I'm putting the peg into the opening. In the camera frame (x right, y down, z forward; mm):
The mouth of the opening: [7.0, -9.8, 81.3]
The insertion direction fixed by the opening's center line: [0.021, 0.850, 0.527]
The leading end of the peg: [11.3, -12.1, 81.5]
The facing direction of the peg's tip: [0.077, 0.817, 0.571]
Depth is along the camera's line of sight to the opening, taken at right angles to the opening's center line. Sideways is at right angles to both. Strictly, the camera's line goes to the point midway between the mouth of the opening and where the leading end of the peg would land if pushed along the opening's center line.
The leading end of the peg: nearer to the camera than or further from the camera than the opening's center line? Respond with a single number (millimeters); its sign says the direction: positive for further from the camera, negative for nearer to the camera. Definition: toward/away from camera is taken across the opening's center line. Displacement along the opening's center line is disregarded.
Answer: +1.8
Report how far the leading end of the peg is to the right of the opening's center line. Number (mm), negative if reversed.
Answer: +4.2
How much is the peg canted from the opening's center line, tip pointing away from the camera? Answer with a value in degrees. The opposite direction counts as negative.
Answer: +3
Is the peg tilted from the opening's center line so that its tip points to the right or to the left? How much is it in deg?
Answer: Right, 3°
